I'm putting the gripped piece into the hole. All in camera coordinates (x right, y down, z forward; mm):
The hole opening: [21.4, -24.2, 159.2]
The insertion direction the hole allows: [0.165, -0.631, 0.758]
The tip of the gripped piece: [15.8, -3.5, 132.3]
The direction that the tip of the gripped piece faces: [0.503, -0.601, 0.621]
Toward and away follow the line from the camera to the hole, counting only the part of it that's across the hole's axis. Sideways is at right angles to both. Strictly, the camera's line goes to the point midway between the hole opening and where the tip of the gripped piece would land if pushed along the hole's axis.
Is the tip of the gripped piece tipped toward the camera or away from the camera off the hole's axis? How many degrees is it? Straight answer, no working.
toward, 4 degrees

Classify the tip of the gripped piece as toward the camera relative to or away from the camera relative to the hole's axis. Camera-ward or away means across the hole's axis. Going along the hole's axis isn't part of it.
toward

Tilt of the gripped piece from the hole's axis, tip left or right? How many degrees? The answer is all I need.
right, 21 degrees
